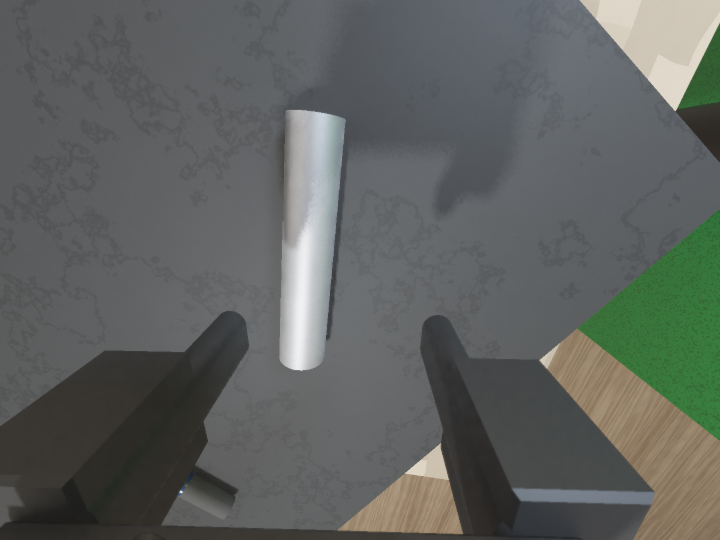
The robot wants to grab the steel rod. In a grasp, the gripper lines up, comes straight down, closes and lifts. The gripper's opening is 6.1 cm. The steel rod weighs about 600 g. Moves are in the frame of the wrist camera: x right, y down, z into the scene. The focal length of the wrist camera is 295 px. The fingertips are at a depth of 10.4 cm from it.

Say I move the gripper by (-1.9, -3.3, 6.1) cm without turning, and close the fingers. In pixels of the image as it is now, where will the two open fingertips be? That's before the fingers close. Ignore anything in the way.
(256, 250) and (364, 252)

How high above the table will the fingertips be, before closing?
0.7 cm

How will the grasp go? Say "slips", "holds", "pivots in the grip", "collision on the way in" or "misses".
holds

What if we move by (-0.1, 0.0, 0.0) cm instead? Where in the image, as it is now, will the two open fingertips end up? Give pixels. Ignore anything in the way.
(246, 332) and (418, 336)

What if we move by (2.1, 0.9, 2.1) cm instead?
(315, 343) and (459, 346)

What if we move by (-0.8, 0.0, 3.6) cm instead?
(261, 316) and (388, 319)

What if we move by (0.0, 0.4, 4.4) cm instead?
(281, 321) and (402, 323)

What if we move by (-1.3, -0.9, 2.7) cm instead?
(243, 298) and (379, 301)

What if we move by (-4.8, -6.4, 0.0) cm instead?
(113, 152) and (284, 154)

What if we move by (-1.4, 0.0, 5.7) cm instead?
(262, 310) and (373, 312)

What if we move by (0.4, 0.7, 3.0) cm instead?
(281, 333) and (415, 336)
